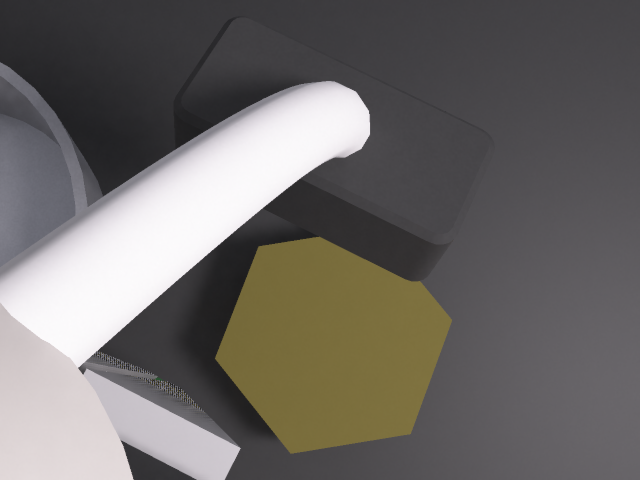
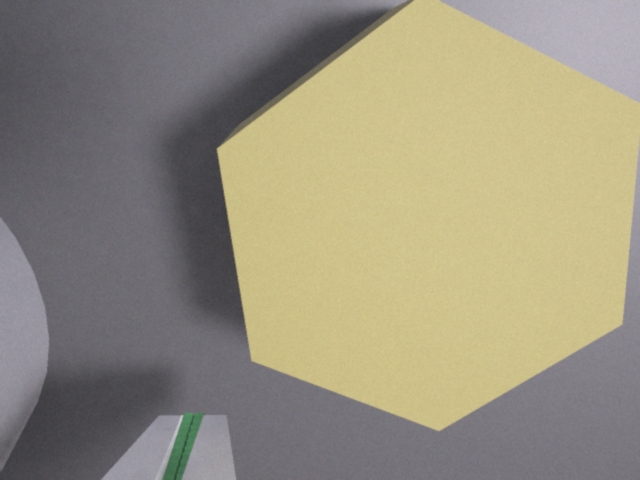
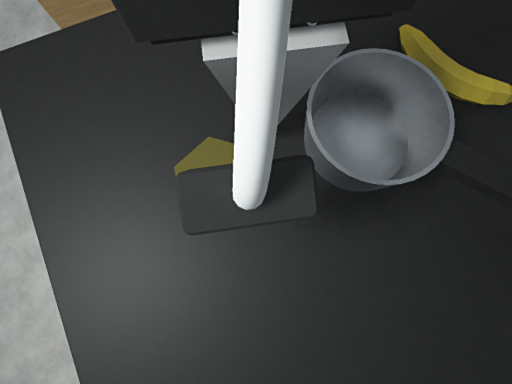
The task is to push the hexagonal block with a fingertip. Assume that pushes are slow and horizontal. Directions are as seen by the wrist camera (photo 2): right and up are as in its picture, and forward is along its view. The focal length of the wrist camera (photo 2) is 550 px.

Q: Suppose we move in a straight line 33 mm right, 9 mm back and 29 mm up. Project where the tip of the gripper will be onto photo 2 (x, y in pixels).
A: (366, 287)

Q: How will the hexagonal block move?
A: It slides along with almost no turn.
